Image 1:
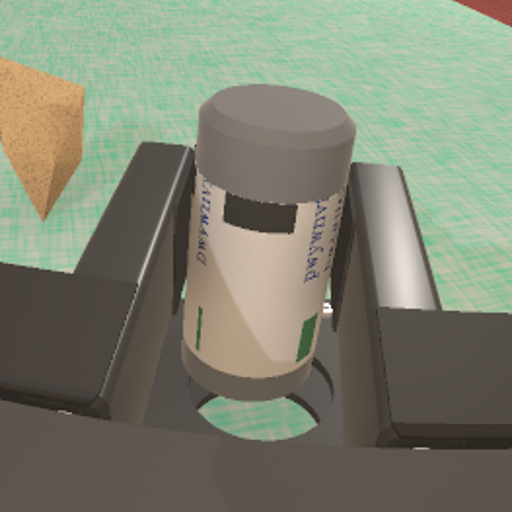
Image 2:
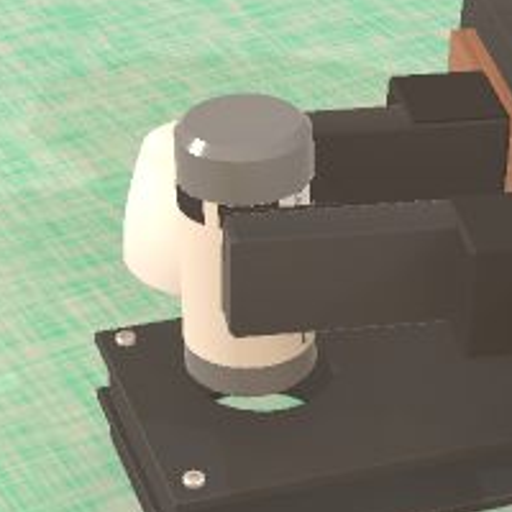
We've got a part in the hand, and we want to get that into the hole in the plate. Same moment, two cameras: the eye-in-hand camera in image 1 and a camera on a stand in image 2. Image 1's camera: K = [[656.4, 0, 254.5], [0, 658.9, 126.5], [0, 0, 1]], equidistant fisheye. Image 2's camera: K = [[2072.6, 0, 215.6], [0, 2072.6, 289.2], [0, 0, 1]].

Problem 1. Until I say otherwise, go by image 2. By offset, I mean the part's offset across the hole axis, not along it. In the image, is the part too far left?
Yes
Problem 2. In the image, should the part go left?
No
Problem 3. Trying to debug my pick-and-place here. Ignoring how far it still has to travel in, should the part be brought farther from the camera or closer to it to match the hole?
Farther
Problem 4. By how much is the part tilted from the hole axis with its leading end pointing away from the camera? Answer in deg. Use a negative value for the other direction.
-1
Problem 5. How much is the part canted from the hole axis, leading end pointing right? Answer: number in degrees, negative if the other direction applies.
2
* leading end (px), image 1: [245, 363]
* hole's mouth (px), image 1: [261, 385]
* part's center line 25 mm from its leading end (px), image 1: [259, 265]
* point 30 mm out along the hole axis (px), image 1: [275, 270]
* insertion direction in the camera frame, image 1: [-0.08, 0.92, 0.39]
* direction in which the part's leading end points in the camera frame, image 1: [-0.11, 0.93, 0.36]
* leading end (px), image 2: [250, 365]
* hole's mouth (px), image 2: [260, 367]
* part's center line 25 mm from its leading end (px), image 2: [247, 262]
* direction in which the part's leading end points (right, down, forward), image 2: [0.04, 0.85, 0.52]
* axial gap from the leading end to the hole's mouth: 3.3 mm
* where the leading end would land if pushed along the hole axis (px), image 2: [250, 378]
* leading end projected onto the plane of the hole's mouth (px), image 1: [244, 374]
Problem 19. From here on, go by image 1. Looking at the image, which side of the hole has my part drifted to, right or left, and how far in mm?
Left, 3.8 mm
